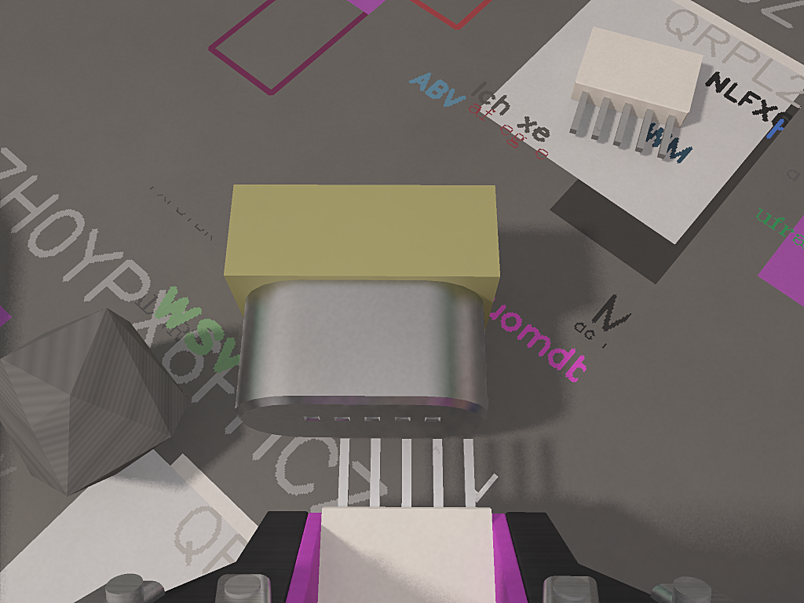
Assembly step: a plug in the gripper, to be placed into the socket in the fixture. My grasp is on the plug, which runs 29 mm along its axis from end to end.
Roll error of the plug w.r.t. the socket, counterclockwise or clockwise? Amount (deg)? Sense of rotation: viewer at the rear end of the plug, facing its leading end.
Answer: 1° counterclockwise

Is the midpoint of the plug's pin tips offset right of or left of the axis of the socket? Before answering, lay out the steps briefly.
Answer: Leading end at (406, 439), socket at (372, 419)
Gap along the axis ≈ 3.7 mm
Pushed straight in, it lands at (406, 418)
Its miss has a component of 34.3 px right
Scale that way ≈ 5.95 px/mm
Offset = 34.3 / 5.95 = 5.8 mm
Answer: right
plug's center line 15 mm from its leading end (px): (406, 533)
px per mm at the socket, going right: 5.9
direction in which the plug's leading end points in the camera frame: [0.01, -0.91, 0.41]
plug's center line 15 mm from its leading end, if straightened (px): (406, 533)
